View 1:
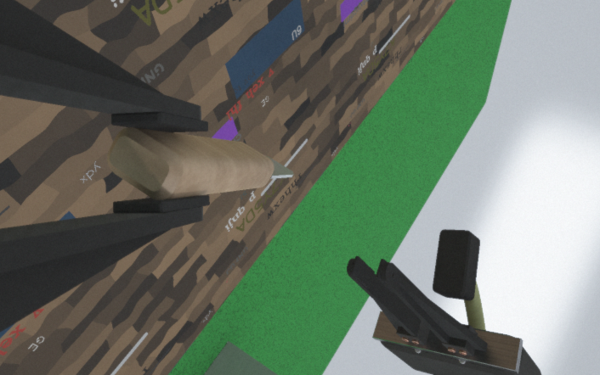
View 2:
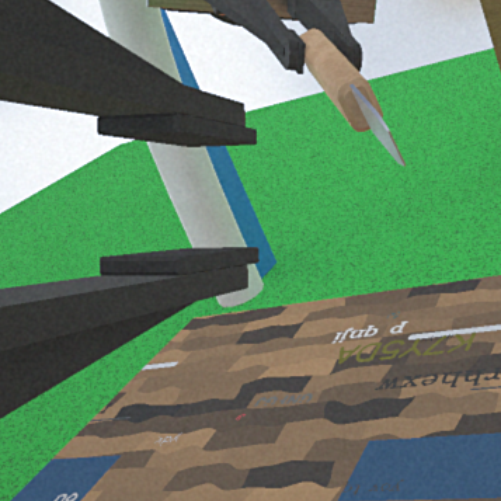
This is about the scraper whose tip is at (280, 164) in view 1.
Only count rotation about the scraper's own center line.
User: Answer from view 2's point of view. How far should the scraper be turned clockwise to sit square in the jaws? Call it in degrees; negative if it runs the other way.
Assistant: +31
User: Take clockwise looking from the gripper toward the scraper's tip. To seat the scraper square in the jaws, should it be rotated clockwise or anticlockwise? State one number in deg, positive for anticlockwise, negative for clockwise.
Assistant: +31
